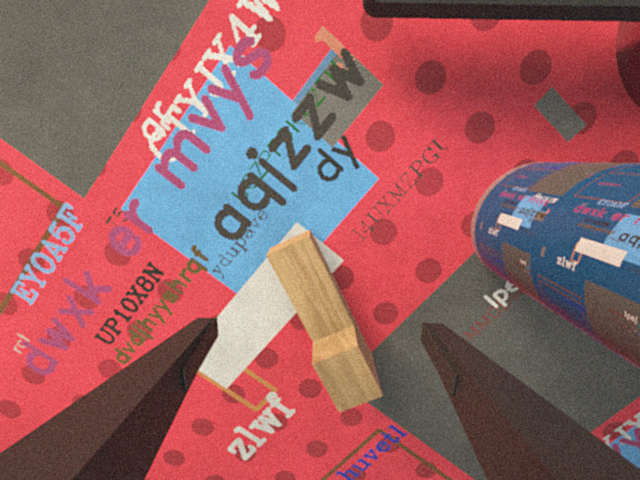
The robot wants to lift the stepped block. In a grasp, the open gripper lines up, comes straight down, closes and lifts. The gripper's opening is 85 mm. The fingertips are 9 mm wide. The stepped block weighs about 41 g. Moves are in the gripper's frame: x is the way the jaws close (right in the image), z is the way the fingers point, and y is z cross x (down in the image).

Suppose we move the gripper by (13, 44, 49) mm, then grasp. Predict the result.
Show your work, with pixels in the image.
Open fingertips: (270, 346) and (409, 350)
Their height above the table: 23 mm
Way in: clear.
The fingers overlap it by 15 mm from their tips.
Width at the pads: 33 mm
Once gripped, the pads press on it about 15° from head-on.
Weight: about 41 g
Center of mass: (331, 328), 10 mm horizontally from the middle of where it's gripped
The pads can hold that.
Answer: It's held firmly, and lifts cleanly.
